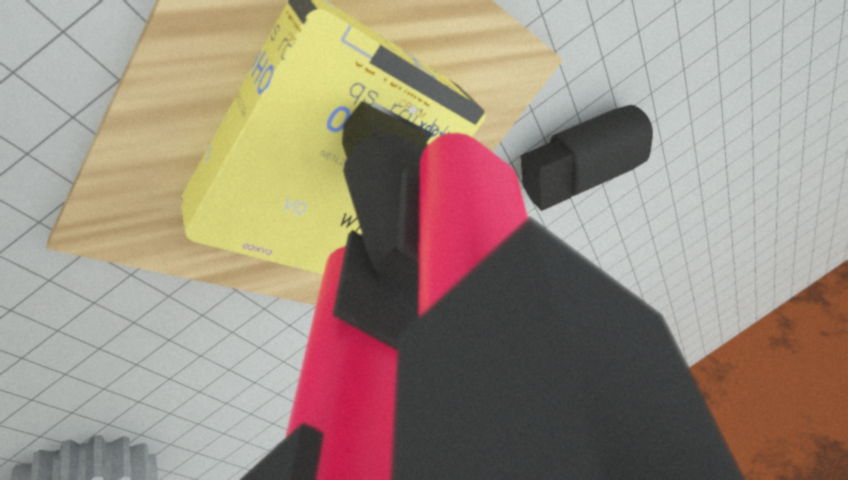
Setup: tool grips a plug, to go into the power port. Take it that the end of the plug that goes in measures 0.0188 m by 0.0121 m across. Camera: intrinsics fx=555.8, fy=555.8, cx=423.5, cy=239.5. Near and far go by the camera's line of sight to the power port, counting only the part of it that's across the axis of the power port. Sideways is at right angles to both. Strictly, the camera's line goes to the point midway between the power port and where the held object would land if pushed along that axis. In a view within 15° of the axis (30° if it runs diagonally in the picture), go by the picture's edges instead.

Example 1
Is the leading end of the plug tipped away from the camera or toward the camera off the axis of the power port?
toward
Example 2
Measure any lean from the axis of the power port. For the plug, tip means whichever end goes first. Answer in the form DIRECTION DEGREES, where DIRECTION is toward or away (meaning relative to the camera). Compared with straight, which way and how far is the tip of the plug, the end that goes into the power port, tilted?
toward 4
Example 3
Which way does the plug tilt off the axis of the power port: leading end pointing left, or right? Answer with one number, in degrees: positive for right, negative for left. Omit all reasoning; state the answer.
9
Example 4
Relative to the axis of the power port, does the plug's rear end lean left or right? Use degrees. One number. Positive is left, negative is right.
9
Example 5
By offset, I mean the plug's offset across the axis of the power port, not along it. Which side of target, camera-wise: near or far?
Near.
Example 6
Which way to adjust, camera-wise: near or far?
Far.
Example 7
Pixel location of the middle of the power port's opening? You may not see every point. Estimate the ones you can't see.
(391, 139)
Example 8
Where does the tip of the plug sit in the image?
(377, 134)
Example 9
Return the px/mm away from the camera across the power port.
3.3
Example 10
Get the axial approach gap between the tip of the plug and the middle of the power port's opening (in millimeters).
2.3 mm
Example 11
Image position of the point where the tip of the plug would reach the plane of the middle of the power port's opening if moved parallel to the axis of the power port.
(374, 130)
